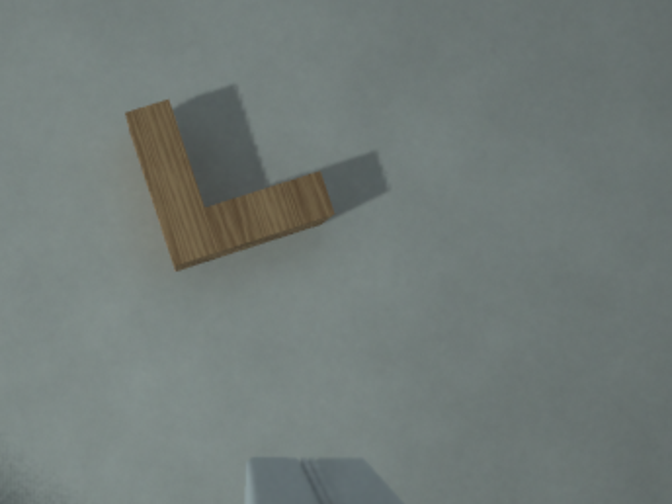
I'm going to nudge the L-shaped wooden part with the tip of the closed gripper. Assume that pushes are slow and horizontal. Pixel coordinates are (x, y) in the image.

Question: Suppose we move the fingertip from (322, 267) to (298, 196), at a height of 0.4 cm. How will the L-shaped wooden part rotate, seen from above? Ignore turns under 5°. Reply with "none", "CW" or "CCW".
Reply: CCW
